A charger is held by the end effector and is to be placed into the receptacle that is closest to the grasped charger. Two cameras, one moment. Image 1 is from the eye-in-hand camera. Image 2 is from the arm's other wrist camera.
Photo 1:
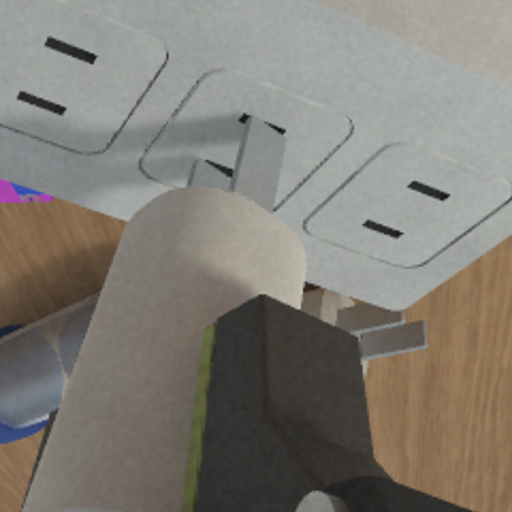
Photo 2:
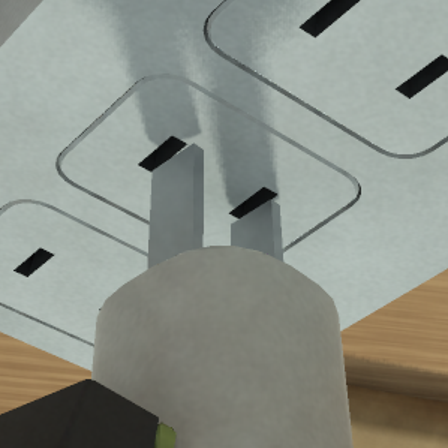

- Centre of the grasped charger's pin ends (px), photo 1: [239, 148]
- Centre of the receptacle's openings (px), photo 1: [242, 148]
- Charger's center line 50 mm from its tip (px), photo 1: [150, 504]
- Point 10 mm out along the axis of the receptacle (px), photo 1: [235, 206]
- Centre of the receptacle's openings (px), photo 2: [208, 179]
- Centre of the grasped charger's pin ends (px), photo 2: [217, 185]
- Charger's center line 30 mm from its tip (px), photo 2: [220, 429]
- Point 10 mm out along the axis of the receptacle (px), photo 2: [196, 253]
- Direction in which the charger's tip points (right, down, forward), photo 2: [-0.09, -0.65, 0.76]
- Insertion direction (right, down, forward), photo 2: [0.05, -0.69, 0.72]
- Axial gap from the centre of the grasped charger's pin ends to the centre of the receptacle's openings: 0.8 mm
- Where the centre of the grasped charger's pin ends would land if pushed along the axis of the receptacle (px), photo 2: [218, 180]
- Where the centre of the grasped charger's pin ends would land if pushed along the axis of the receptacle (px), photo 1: [240, 144]
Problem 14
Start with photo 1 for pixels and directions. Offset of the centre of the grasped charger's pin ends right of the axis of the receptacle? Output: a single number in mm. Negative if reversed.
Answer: -0.4
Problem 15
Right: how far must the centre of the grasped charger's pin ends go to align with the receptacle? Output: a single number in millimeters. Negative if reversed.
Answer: 0.4
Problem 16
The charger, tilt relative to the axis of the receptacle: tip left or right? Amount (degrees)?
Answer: Right, 5 deg
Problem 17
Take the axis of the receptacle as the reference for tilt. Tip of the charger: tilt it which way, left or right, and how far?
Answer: 5° to the left
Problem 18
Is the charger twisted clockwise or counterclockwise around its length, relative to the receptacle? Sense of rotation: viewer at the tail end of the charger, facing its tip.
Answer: Clockwise
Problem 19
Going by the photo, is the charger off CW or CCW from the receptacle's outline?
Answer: It's off 11° CW.
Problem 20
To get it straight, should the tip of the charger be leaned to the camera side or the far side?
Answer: Lean it 7° to the camera side.
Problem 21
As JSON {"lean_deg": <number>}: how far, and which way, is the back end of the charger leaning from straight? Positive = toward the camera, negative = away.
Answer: {"lean_deg": 7}
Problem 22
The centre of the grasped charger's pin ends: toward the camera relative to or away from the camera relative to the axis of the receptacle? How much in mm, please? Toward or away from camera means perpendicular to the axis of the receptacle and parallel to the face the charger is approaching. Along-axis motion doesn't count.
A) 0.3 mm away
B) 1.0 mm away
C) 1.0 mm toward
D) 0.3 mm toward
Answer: C
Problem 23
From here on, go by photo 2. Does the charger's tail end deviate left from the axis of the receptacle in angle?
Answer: No
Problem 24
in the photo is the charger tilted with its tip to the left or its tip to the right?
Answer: left
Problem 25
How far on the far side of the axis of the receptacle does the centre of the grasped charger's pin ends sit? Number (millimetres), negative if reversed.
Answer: -0.2
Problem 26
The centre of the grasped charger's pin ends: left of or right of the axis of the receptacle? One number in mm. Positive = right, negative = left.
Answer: 1.1
